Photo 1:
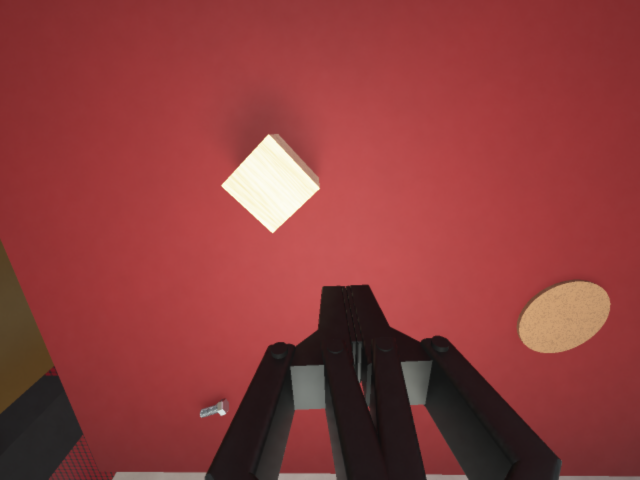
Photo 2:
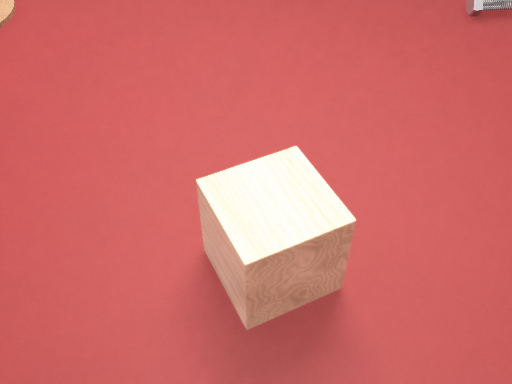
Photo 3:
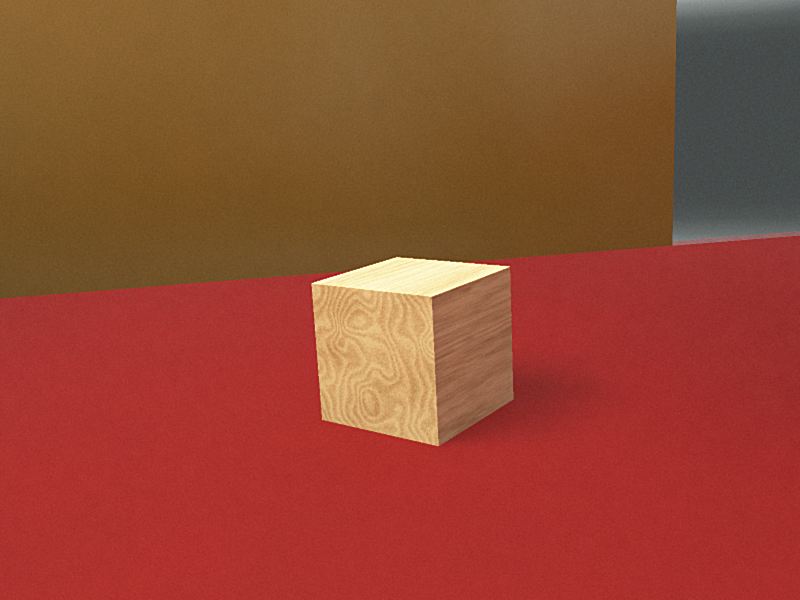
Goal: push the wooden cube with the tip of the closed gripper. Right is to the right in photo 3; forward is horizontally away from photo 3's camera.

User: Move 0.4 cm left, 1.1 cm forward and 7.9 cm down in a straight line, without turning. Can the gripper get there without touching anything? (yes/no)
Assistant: yes
